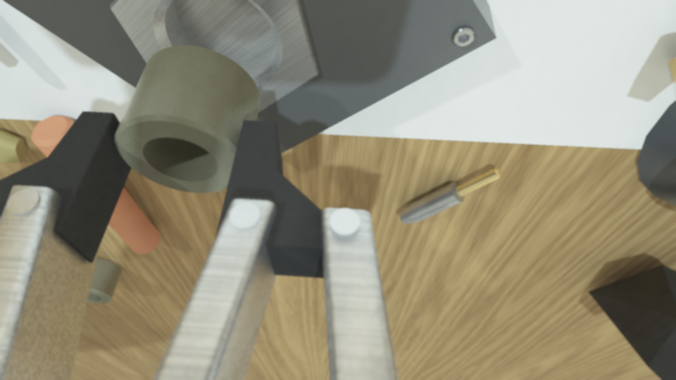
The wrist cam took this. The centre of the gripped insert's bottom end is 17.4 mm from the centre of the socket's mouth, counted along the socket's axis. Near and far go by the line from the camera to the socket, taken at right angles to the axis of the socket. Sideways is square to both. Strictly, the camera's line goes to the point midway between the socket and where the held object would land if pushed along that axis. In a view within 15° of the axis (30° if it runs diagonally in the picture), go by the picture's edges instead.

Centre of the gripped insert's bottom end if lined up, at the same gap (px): (202,95)
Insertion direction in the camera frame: [0.06, -0.82, 0.57]
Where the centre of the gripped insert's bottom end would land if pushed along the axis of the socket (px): (220,40)
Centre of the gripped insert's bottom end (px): (203,91)
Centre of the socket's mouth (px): (219,43)
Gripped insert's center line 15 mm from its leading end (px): (185,146)

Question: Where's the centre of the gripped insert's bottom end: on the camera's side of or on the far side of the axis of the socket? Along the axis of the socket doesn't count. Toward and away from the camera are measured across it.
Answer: Camera's side

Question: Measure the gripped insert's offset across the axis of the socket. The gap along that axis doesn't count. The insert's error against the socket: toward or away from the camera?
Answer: Toward
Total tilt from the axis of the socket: 2 degrees
